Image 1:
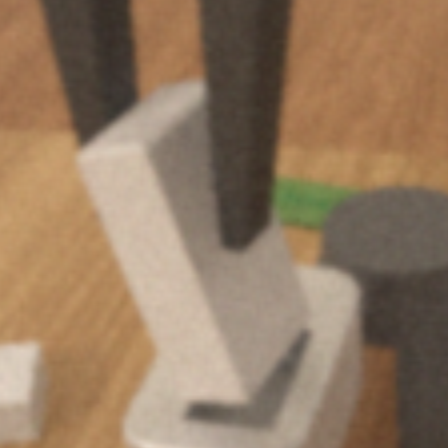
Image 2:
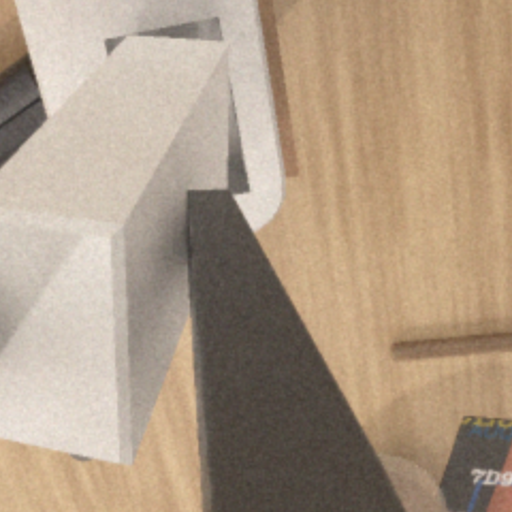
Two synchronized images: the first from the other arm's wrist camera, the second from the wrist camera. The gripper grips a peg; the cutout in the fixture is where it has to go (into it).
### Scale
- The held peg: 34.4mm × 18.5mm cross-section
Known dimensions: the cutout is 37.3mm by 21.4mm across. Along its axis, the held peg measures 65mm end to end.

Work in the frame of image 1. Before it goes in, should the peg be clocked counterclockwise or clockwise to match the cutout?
counterclockwise
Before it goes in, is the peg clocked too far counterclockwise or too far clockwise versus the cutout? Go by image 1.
clockwise
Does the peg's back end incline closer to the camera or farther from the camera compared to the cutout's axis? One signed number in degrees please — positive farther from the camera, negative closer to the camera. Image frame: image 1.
9
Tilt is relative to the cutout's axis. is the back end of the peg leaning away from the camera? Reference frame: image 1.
yes
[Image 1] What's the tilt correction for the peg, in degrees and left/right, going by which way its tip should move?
13° left
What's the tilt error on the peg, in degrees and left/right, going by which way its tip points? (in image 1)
13° right
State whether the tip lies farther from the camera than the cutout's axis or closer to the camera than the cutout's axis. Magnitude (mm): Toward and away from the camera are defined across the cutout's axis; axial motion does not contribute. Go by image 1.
farther, 0.5 mm
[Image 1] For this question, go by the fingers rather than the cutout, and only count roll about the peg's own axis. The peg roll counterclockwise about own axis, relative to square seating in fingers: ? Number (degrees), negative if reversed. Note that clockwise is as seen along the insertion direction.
0
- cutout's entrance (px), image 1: (250, 373)
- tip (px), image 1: (249, 361)
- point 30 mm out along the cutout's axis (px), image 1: (238, 270)
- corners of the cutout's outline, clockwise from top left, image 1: (230, 321), (314, 330), (272, 431), (182, 419)
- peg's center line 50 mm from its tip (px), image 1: (175, 174)
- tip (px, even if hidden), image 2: (180, 124)
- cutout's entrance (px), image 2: (180, 119)
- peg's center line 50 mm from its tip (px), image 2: (91, 274)
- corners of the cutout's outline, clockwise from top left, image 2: (103, 39), (218, 16), (250, 192), (145, 211)
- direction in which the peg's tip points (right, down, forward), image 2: [0.28, -0.37, 0.88]
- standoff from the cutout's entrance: 3.4 mm
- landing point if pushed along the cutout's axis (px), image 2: (179, 116)
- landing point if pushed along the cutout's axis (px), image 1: (251, 372)
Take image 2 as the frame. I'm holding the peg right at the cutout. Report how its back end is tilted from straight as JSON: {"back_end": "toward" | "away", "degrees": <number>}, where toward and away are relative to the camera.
{"back_end": "toward", "degrees": 2}
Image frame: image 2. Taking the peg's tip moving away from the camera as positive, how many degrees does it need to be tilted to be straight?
-2°
